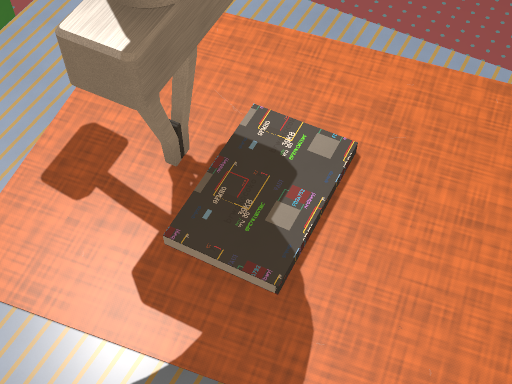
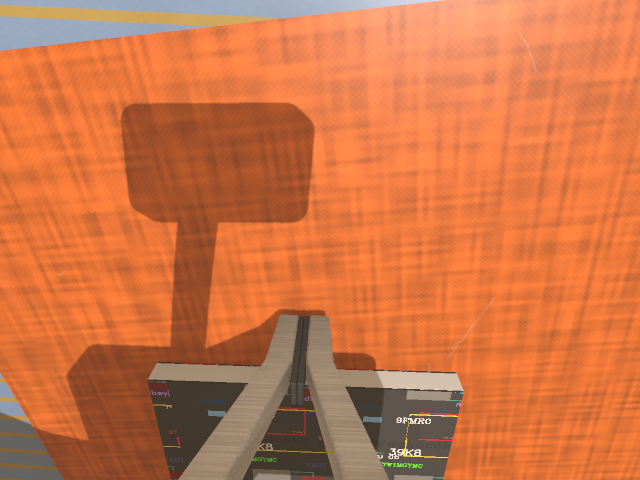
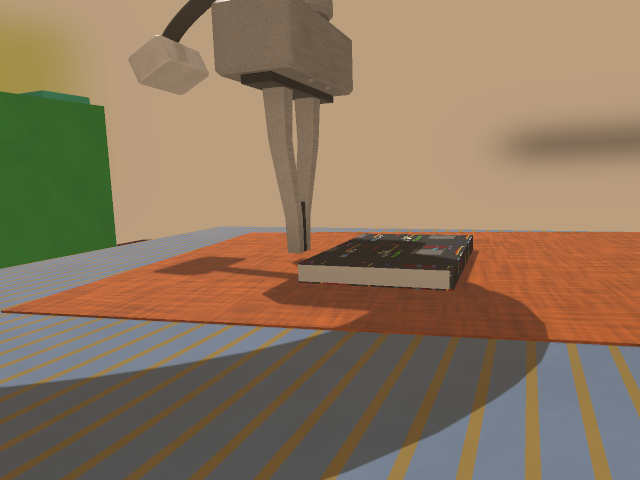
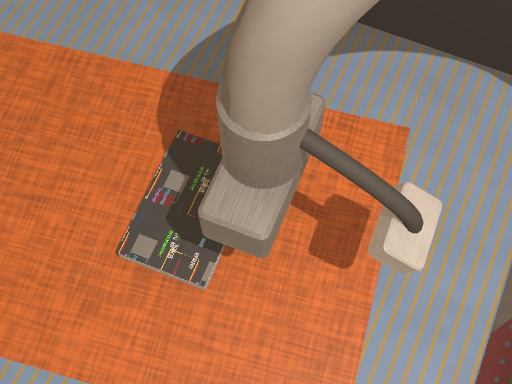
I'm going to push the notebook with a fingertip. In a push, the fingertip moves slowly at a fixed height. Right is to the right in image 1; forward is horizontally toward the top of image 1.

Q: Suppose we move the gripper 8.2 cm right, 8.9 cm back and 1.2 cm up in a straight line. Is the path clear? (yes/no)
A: no
